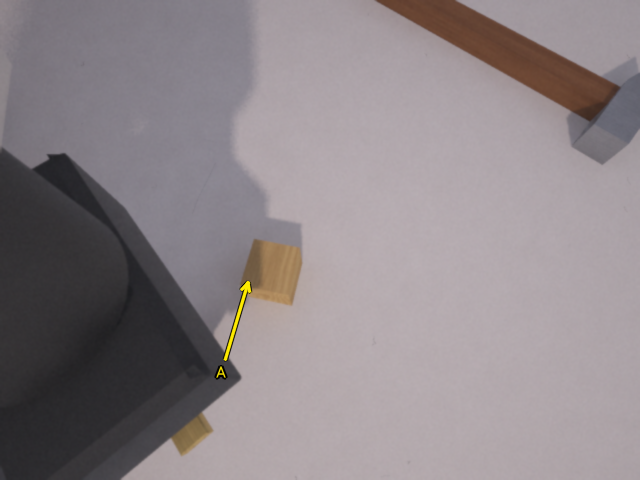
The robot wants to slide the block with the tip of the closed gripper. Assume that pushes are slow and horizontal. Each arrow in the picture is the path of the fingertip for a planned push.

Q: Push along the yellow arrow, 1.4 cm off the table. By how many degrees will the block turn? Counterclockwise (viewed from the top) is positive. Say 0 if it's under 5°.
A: -41
